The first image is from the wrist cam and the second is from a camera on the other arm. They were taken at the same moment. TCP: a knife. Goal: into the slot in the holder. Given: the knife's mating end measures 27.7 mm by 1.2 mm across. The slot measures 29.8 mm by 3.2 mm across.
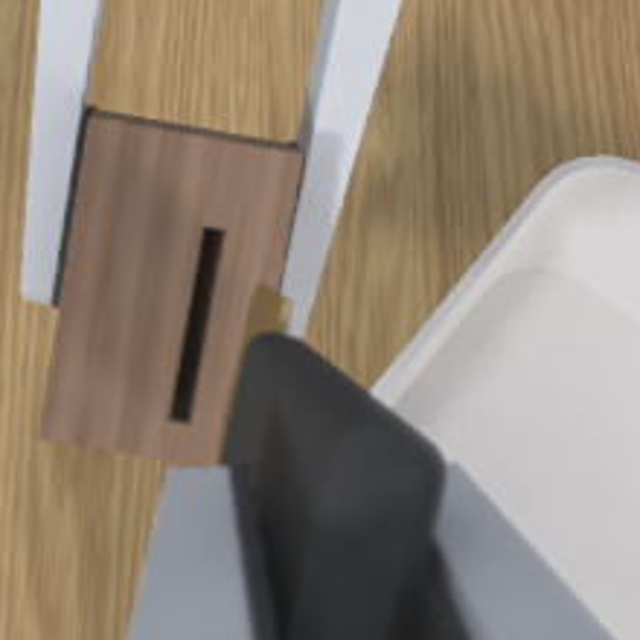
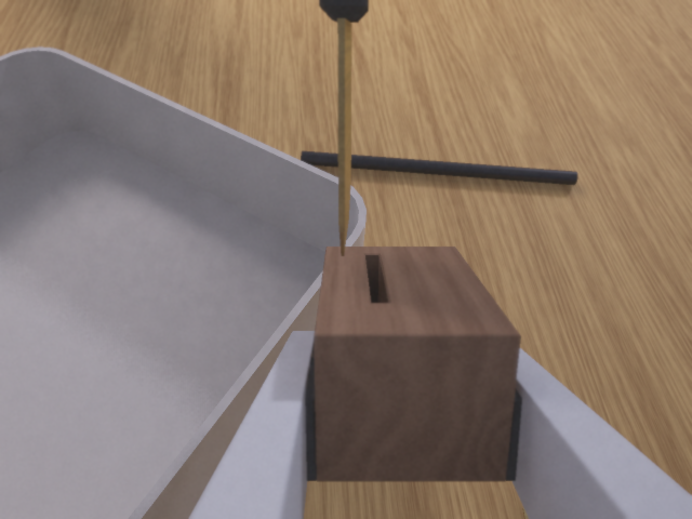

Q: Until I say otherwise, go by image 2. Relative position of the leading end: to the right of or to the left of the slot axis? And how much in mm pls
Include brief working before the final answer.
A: Leading end at [345, 236], slot at [375, 274]
Gap along the axis ≈ 6.9 mm
Pushed straight in, it lands at [345, 267]
Its miss has a component of 30.2 px left
Scale that way ≈ 4.77 px/mm
Offset = 30.2 / 4.77 = 6.3 mm
Answer: 6.3 mm left
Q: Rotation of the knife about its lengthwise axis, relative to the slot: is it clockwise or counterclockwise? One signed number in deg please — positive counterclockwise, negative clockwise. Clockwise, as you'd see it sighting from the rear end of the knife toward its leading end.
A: -3
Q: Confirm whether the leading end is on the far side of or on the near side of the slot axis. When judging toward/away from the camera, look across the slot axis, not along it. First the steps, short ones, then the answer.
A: Leading end at [345, 236], slot at [375, 274]
Gap along the axis ≈ 6.9 mm
Pushed straight in, it lands at [345, 267]
Its miss has a component of 7.0 px to the far side
Scale that way ≈ 1.53 px/mm
Offset = 7.0 / 1.53 = 4.6 mm
Answer: far side
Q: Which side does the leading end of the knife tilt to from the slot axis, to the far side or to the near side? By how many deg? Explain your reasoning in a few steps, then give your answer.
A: If it were straight, the knife would be seen about 75° from end-on
It's seen about 69° from end-on
Its rear end leans 75 - 69 = 6° to the near side, so its leading end points to the far side
Answer: 6° to the far side
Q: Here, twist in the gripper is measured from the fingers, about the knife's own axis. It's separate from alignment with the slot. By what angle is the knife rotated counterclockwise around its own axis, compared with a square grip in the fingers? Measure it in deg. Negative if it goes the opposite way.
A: -14
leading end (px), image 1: [235, 374]
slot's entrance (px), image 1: [197, 326]
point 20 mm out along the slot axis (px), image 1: [202, 354]
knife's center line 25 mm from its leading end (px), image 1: [250, 398]
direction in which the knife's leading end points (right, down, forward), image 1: [-0.05, -0.08, 1.00]
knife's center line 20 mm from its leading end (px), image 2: [345, 140]
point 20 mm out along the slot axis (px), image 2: [377, 177]
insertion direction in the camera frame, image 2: [0.00, 0.96, 0.29]
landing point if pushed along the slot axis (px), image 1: [232, 364]
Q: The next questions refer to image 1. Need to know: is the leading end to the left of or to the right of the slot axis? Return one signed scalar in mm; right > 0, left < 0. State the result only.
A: 5.3
